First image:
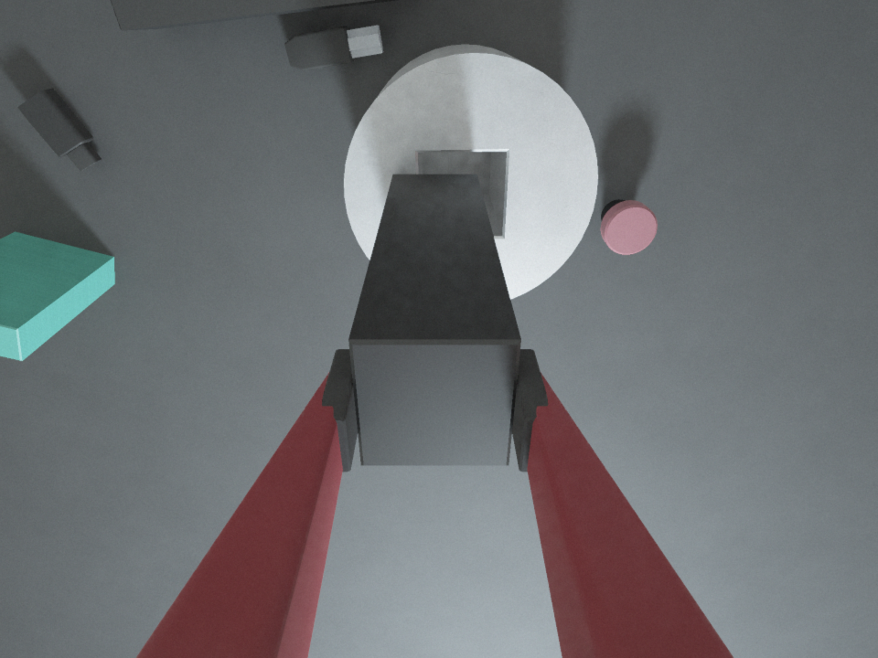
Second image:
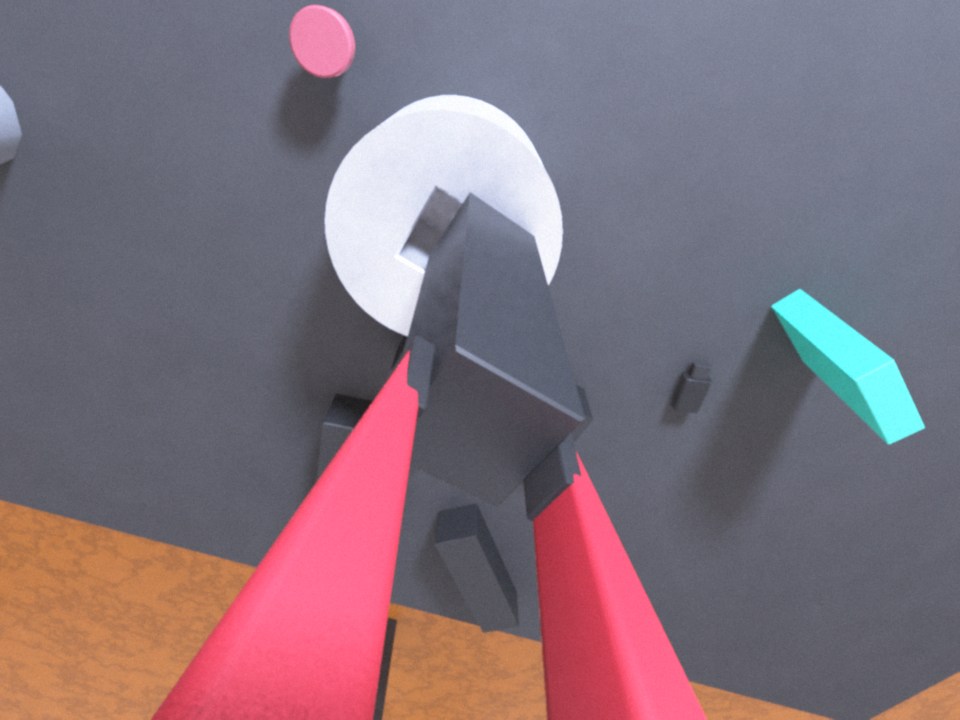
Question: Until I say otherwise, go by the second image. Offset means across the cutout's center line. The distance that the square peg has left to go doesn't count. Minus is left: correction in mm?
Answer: -13.5 mm
